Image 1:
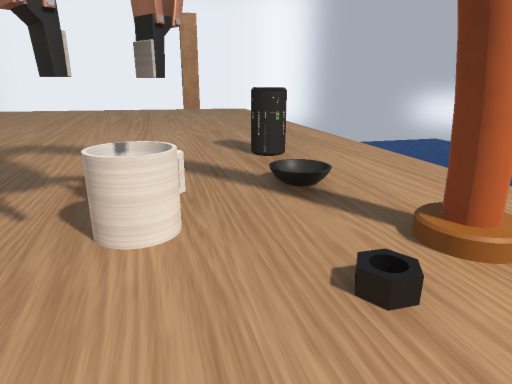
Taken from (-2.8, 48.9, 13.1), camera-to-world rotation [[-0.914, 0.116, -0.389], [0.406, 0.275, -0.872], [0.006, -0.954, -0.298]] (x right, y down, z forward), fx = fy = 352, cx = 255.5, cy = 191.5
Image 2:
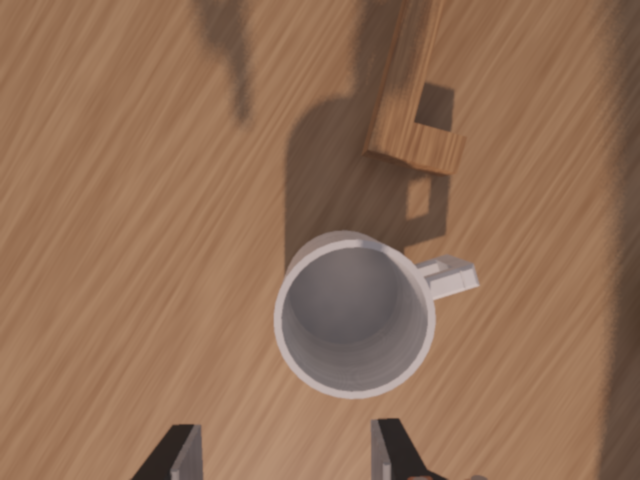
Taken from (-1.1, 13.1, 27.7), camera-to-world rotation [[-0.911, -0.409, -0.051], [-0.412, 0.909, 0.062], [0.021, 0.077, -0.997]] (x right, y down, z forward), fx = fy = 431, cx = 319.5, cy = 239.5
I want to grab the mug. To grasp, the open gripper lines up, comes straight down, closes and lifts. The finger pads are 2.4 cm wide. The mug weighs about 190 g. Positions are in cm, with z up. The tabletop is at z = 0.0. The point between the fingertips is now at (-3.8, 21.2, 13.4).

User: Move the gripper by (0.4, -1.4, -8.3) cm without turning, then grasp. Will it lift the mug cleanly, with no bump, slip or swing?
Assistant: Yes.

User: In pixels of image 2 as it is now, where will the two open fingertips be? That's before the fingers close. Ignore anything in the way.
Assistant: (245, 341) and (353, 338)

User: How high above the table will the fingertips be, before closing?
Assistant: 5.0 cm
